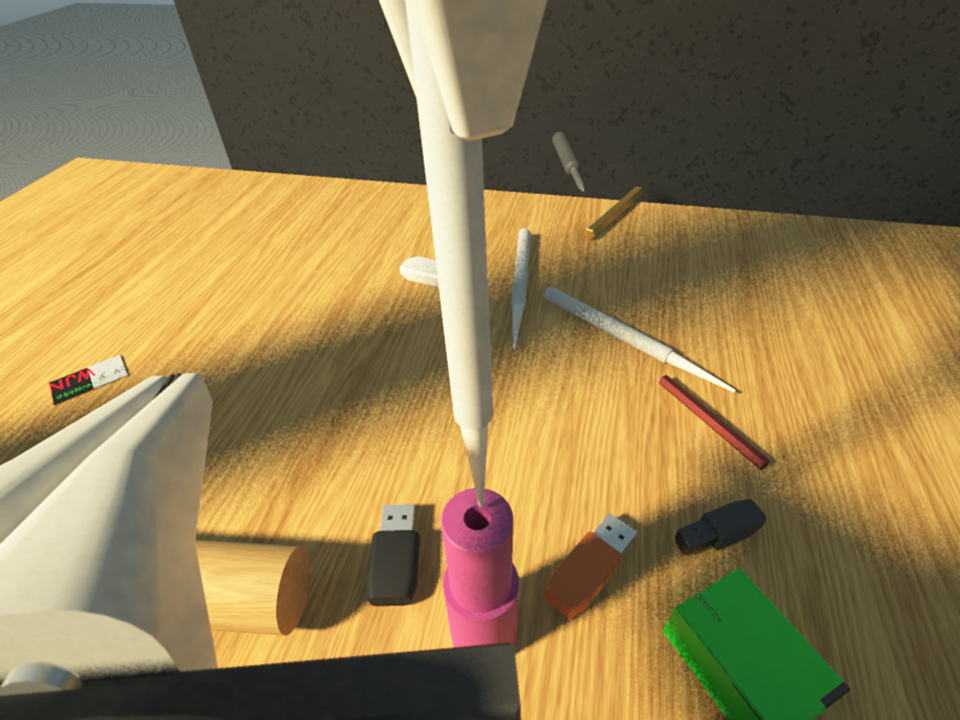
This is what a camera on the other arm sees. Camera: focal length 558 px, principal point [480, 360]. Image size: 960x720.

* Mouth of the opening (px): [477, 517]
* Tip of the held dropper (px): [481, 505]
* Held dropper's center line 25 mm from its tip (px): [476, 441]
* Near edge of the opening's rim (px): [477, 530]
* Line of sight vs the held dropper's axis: 32°
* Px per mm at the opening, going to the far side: 3.7
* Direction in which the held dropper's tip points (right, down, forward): [0.04, 0.72, 0.69]
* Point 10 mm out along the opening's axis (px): [475, 494]
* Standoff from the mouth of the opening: 1.8 mm
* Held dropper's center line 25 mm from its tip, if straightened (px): [478, 441]
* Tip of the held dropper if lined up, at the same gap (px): [477, 514]
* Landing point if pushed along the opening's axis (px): [481, 509]
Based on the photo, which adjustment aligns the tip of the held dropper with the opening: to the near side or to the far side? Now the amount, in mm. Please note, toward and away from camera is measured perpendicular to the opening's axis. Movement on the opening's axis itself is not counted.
2.3 mm to the near side
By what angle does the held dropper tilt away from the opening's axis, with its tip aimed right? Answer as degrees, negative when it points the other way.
+1
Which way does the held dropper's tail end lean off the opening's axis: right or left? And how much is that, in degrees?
1° left
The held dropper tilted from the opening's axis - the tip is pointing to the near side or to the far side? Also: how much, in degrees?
0°
